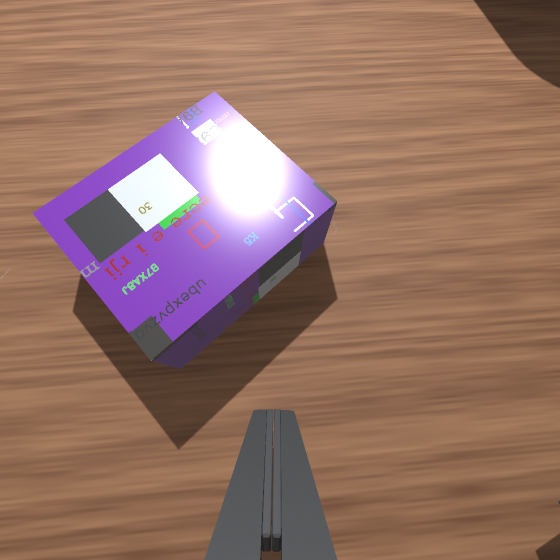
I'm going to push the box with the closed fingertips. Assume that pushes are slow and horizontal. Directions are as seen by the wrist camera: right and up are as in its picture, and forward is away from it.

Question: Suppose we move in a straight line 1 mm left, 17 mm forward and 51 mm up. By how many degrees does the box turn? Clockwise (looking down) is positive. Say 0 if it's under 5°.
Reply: -18

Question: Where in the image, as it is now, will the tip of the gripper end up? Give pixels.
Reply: (271, 243)

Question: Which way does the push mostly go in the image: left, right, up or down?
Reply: up

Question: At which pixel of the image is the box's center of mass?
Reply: (197, 230)
